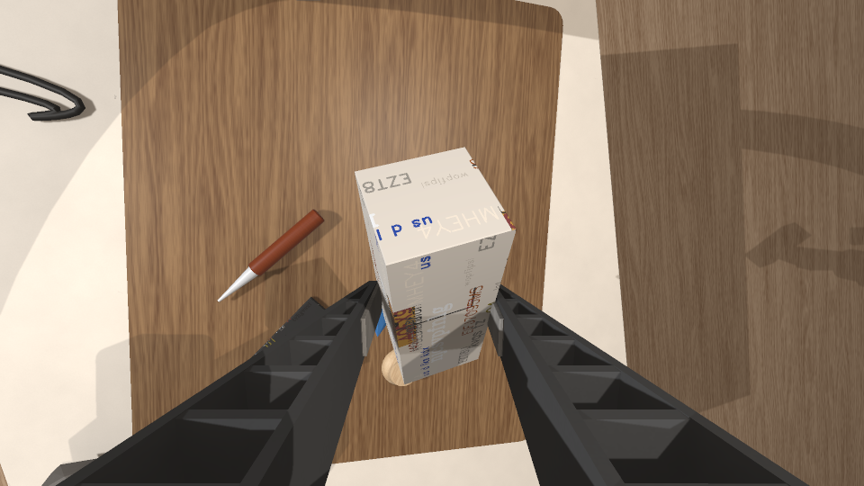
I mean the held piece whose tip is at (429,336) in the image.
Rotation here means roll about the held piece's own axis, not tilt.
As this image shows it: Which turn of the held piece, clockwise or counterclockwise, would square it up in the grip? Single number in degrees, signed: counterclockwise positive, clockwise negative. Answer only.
-19
